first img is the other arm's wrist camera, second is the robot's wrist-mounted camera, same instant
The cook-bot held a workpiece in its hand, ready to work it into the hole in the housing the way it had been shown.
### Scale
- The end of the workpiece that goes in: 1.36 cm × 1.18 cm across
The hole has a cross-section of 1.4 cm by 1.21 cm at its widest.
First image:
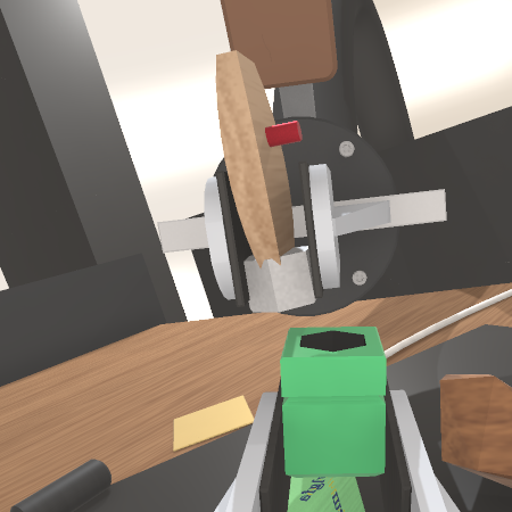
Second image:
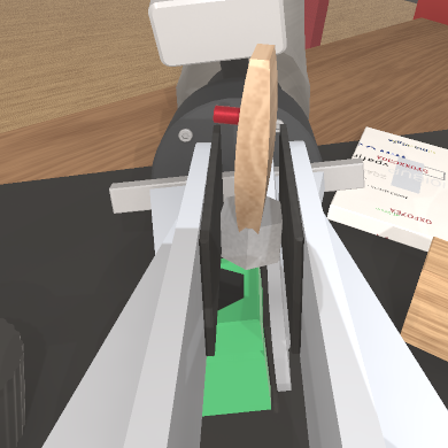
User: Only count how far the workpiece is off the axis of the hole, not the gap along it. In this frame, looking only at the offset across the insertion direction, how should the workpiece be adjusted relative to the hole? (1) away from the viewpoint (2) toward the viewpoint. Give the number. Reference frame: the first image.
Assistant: 1

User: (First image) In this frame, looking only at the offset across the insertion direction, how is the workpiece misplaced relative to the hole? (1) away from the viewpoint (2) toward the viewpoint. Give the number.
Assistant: 2

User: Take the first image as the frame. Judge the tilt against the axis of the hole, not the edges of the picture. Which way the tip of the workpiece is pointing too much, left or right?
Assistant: It points too much to the right.

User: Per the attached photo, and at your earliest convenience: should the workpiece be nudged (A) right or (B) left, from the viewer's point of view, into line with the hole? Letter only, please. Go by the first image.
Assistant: A
